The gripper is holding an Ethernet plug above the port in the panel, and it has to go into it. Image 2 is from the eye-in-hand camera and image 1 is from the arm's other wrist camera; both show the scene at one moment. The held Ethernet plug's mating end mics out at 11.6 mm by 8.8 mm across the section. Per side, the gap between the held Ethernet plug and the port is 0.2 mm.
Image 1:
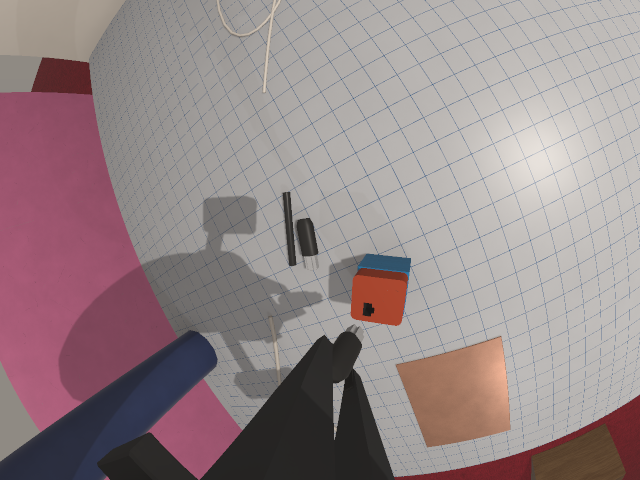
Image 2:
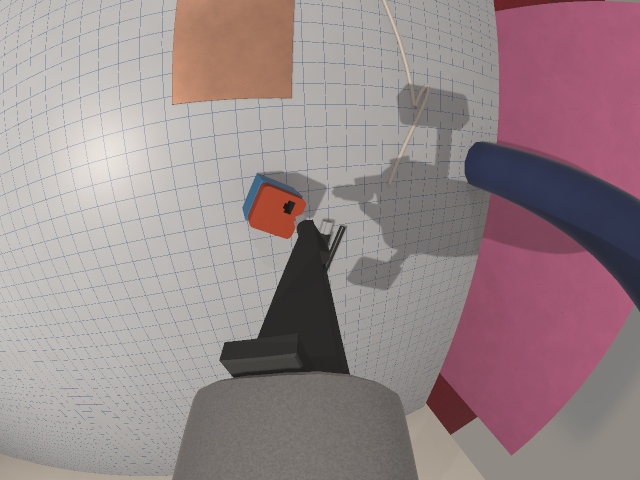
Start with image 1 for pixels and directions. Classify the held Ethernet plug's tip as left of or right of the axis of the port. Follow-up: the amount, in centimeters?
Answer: left, 0.1 cm
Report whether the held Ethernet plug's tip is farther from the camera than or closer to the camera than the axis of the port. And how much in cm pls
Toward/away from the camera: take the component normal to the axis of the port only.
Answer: 0.0 cm
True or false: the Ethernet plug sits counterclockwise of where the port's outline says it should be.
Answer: True.
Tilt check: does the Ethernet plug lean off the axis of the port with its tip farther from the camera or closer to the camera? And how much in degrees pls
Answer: farther, 5°
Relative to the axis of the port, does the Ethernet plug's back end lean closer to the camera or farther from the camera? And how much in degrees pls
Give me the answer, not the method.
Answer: closer, 5°
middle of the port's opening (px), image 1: (367, 309)
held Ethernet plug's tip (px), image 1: (355, 332)
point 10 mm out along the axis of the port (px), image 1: (364, 315)
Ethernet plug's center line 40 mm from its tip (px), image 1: (338, 363)
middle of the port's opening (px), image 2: (289, 207)
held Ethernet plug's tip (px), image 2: (301, 221)
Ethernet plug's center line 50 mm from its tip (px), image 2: (320, 255)
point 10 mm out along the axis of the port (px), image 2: (292, 210)
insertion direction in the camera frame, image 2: [-0.33, -0.39, 0.86]
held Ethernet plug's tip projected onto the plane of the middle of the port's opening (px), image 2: (290, 208)
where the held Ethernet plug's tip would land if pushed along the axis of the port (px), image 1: (366, 309)
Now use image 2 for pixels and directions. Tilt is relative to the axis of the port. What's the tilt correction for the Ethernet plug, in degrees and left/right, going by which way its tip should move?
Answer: 2° left
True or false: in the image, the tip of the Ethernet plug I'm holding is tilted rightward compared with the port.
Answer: True
